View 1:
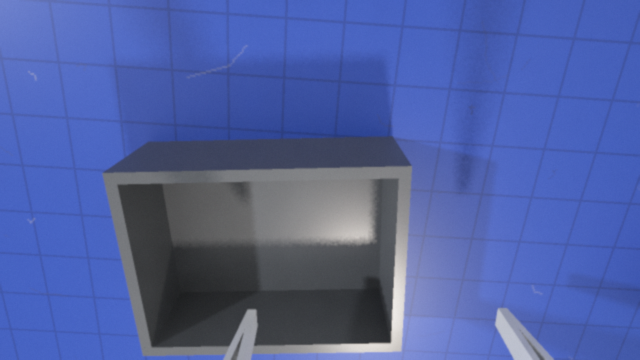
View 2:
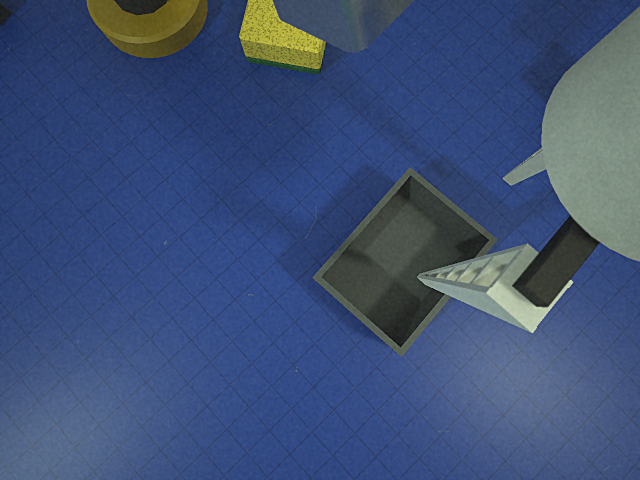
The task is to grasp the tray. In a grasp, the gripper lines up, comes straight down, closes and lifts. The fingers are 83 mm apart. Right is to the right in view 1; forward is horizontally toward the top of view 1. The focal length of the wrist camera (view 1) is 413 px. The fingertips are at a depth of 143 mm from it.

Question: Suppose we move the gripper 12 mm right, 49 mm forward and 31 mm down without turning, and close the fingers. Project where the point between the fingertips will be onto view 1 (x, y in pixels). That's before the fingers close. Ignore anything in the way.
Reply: (403, 154)

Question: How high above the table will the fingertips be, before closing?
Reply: 12 mm

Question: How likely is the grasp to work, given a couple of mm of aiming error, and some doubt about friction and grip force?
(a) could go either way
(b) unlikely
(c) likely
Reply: b

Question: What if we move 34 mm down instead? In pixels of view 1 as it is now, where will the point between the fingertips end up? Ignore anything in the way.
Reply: (366, 264)
